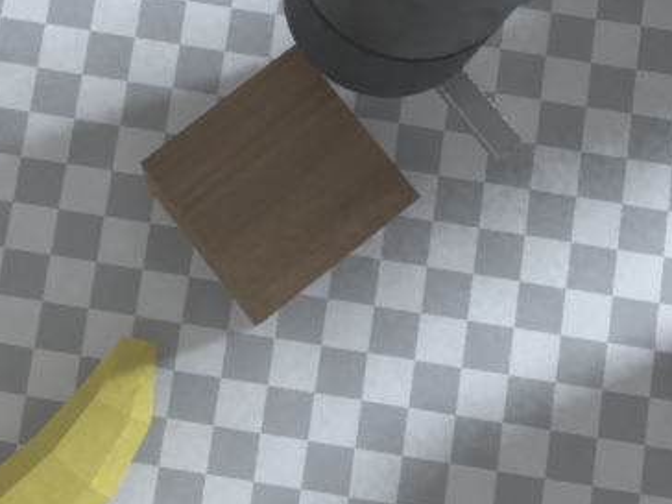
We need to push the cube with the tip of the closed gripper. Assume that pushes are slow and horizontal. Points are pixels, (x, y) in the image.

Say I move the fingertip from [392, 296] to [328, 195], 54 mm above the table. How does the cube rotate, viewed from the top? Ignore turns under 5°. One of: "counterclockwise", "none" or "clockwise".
counterclockwise
